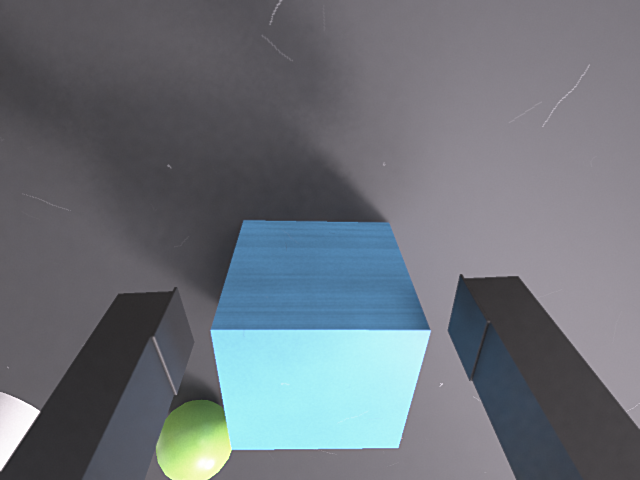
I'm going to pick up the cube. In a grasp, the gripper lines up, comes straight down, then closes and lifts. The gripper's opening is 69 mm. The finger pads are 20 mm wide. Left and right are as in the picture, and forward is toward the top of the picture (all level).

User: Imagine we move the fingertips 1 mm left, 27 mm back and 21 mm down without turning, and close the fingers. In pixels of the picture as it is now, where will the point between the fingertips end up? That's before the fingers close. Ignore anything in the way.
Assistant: [316, 325]

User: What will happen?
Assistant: It's held firmly, and lifts cleanly.

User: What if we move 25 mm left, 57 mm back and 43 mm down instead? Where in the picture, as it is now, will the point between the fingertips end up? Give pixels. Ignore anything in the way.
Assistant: [259, 338]

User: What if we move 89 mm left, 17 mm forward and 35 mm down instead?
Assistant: [30, 195]
